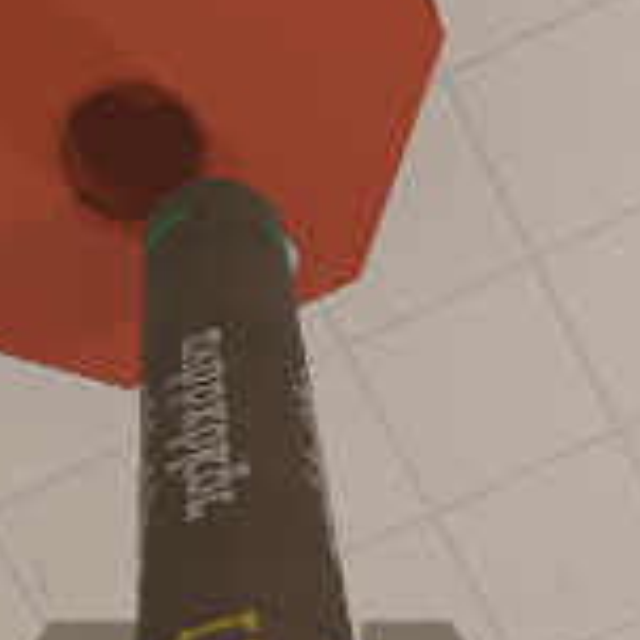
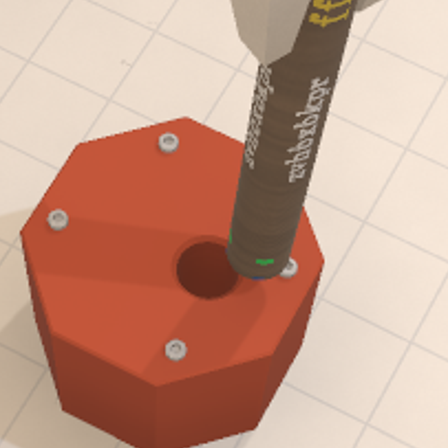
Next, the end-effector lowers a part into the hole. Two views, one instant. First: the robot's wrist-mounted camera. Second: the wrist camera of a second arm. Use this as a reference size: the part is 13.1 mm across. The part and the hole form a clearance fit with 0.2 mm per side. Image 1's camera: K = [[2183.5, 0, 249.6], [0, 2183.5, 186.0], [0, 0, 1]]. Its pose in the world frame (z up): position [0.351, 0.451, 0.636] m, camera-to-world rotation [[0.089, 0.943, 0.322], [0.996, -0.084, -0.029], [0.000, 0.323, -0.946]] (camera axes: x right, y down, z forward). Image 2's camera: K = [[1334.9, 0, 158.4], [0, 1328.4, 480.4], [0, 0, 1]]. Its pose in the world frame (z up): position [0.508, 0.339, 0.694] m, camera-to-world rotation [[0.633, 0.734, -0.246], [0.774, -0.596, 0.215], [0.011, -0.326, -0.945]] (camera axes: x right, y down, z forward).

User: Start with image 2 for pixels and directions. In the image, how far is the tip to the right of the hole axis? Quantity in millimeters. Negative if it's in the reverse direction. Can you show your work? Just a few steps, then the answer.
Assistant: Tip at (257, 254), hole at (208, 267)
Gap along the axis ≈ 6.7 mm
Pushed straight in, it lands at (255, 269)
Its miss has a component of 47.0 px to the right
Scale that way ≈ 4.75 px/mm
Offset = 47.0 / 4.75 = 9.9 mm
Final answer: 9.9

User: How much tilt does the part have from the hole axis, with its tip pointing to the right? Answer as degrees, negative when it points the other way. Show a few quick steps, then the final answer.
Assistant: Tip at (257, 254)
50 mm back along its center line: (290, 105)
If it were straight, that would be at (281, 111)
The difference has a component of 8.1 px to the right
At about 5.87 px/mm, that's 8.1 / 5.87 = 1.4 mm
Its back end leans asin(1.4 / 50) = 2° that way, so its tip points to the left
Final answer: -2

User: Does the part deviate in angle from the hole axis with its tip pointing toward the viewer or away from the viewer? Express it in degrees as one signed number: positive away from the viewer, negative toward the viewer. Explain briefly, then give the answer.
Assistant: If it were straight, the part would be seen about 29° from end-on
It's seen about 31° from end-on
Its back end leans 31 - 29 = 2° away from the viewer, so its tip points toward the viewer
Final answer: -2
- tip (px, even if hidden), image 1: (213, 243)
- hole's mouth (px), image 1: (128, 158)
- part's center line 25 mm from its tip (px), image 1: (221, 350)
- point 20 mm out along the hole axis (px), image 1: (116, 232)
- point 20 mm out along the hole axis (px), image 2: (212, 218)
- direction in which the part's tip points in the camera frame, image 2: [-0.04, 0.35, 0.93]
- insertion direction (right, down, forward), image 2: [-0.01, 0.33, 0.95]
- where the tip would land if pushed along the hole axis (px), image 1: (214, 218)

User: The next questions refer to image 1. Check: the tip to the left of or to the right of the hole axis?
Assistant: right

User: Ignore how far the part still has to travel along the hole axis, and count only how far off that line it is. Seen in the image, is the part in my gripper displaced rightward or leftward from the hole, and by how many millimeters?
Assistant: Rightward, 8.5 mm
